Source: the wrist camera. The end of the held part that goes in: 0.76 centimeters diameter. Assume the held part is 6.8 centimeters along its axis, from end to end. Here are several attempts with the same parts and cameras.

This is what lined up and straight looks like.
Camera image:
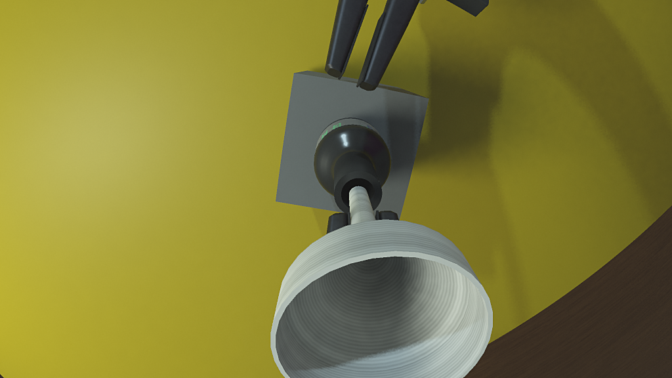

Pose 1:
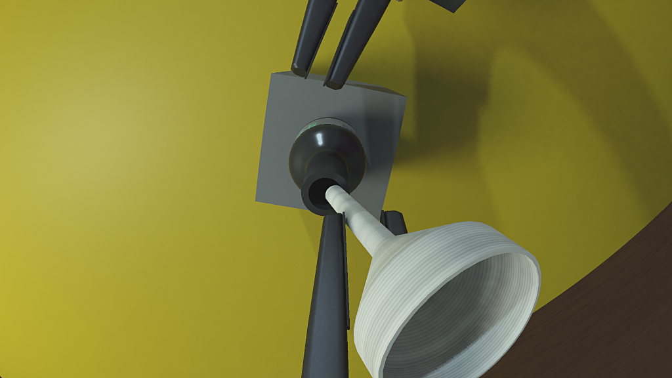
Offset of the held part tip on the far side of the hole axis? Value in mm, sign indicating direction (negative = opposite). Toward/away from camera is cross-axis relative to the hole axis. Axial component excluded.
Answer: 0
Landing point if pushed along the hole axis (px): (334, 192)

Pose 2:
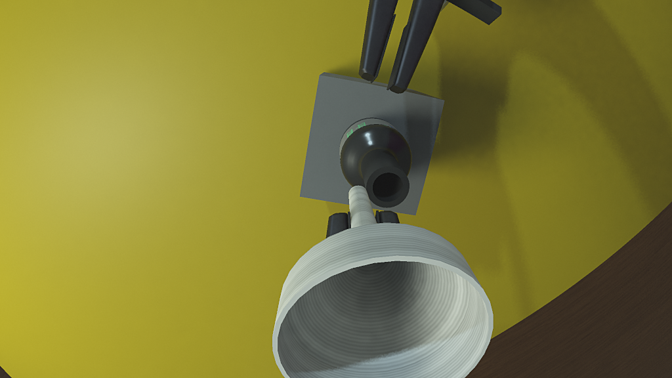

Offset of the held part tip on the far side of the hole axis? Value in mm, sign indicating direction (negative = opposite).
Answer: -5
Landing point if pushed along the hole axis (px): (355, 183)

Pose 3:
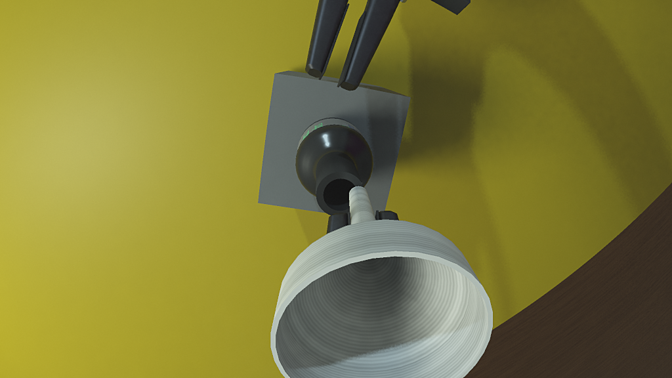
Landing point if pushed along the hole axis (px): (358, 194)

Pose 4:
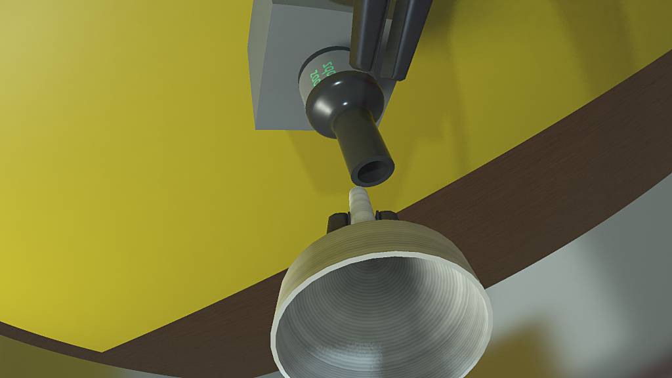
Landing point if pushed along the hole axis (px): (351, 176)

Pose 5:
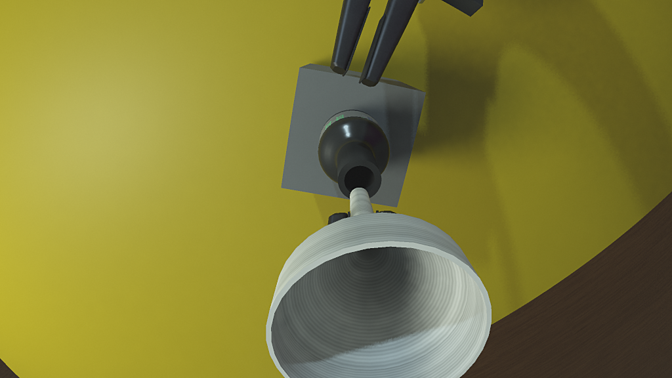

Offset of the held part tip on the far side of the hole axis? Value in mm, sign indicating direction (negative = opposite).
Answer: 0
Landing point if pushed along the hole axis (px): (356, 182)

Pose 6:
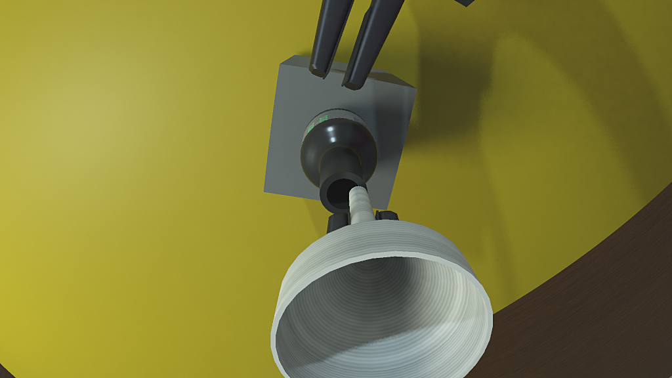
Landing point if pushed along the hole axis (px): (358, 193)

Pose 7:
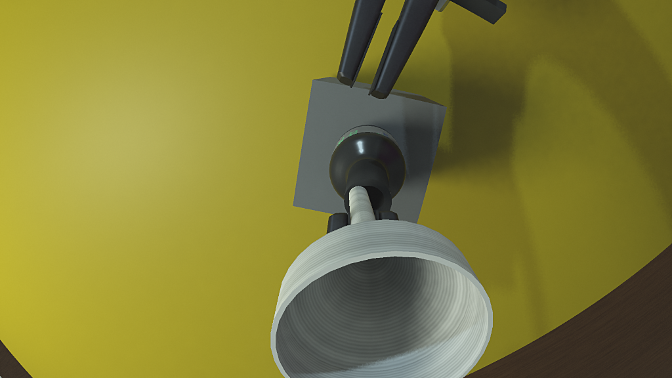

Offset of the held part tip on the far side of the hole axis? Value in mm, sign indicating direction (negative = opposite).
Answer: -3
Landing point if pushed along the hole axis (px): (358, 194)
